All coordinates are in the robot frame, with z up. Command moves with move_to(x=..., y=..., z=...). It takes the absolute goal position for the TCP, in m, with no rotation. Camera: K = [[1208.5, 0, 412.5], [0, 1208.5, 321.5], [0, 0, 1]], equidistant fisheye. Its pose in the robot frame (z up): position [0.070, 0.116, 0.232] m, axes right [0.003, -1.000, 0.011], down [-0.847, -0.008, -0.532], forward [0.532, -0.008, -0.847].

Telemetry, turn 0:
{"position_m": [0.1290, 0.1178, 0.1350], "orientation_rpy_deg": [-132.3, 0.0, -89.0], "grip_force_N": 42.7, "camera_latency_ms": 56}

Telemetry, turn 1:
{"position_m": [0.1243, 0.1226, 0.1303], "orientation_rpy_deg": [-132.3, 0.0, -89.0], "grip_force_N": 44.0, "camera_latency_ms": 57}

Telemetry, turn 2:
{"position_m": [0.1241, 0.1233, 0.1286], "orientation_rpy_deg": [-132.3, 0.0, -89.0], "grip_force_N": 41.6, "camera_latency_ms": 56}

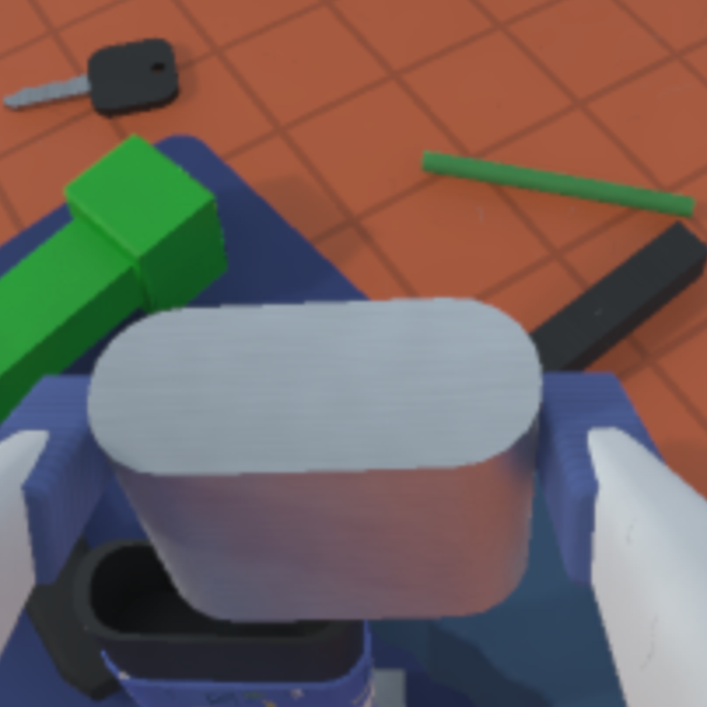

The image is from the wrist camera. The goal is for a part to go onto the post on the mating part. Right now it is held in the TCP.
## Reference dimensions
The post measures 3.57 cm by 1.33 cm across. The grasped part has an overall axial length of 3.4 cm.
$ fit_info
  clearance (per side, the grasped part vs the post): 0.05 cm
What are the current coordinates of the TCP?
[0.1241, 0.1233, 0.1286]
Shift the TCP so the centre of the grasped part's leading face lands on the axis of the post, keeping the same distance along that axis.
move_to(x=0.1242, y=0.1402, z=0.1286)
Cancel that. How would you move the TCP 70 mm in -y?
move_to(x=0.1241, y=0.0533, z=0.1286)
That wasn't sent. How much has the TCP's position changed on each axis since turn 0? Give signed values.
[-0.0049, 0.0055, -0.0064]
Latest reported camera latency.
56 ms
